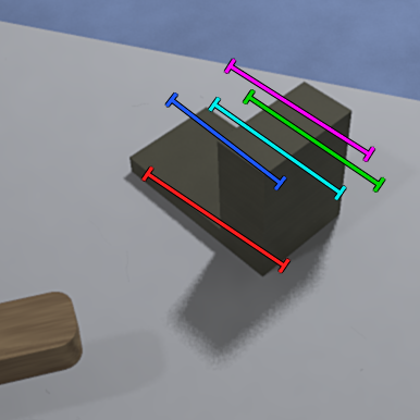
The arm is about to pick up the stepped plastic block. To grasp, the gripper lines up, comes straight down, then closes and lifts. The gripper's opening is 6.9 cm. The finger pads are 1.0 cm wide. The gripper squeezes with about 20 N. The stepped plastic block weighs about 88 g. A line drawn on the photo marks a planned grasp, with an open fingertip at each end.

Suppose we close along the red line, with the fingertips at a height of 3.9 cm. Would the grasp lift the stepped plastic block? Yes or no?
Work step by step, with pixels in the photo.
Open fingertips: [147, 173] and [284, 265]
Way in: clear.
Between the pads: nothing. They close 0.8 cm to the side of it.
Answer: No
